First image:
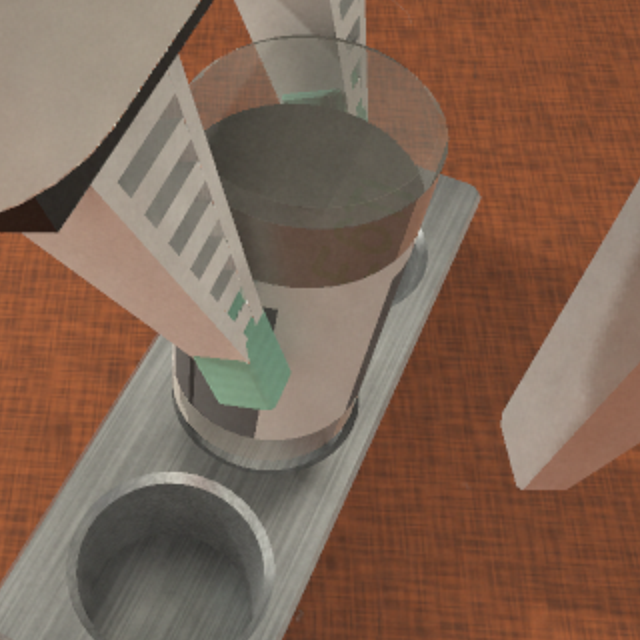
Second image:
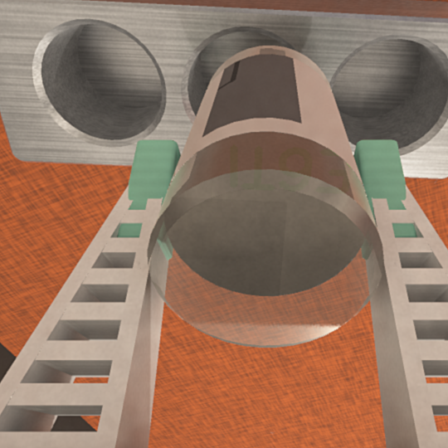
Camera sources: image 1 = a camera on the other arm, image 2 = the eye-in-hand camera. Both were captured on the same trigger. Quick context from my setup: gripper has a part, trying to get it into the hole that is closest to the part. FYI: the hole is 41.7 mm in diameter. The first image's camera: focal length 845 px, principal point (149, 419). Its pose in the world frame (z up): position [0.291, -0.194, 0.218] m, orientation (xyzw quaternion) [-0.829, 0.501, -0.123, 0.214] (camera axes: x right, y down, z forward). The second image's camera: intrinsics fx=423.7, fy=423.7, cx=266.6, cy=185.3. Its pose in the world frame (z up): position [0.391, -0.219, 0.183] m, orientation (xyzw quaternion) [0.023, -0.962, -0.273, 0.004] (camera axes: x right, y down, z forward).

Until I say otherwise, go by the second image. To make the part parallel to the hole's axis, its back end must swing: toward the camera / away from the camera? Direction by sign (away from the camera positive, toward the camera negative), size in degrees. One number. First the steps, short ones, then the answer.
If it were straight, the part would be seen about 21° from end-on
It's seen about 22° from end-on
Its back end leans 22 - 21 = 1° away from the camera, so its leading end points toward the camera
So: -1
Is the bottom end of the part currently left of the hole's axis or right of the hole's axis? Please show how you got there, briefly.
Leading end at (269, 108), hole at (246, 94)
Gap along the axis ≈ 15.4 mm
Pushed straight in, it lands at (269, 92)
Its miss has a component of 22.7 px right
Scale that way ≈ 2.87 px/mm
Offset = 22.7 / 2.87 = 7.9 mm
So: Right
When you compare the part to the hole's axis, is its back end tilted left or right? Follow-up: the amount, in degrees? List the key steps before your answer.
Leading end at (269, 108)
50 mm back along its center line: (267, 197)
If it were straight, that would be at (269, 194)
The difference has a component of 1.8 px left
At about 4.59 px/mm, that's 1.8 / 4.59 = 0.4 mm
Its back end leans asin(0.4 / 50) = 0° that way
So: 0°
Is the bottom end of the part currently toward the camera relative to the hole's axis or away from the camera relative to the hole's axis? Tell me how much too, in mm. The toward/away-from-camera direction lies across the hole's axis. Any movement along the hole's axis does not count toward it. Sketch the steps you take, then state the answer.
The second image: leading end at (269, 108), hole at (246, 94)
The first image: leading end at (262, 383), hole at (265, 389)
Let g be the gap along the axis, d the offset away from the second image's camera, and s the offset to the right in the second image
s ≈ 7.9 mm
In the second image it looks 3.3 mm out along the axis: 0.34 g + 0.94 d - 0.07 s = 3.3
In the first image it looks 1.2 mm out along the axis: 0.52 g + 0.23 d - 0.82 s = 1.2
Solving: g = 15.4 mm, d = -1.5 mm
So: Toward, 1.5 mm
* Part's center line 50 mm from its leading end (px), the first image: (290, 230)
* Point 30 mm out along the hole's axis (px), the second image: (241, 130)
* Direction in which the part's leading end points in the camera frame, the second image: [0.01, -0.54, 0.84]
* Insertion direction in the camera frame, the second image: [0.00, -0.52, 0.85]
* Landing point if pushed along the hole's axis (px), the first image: (256, 417)
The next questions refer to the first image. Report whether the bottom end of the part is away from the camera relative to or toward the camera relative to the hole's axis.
Toward
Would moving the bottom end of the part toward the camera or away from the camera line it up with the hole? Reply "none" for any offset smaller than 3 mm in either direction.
Away
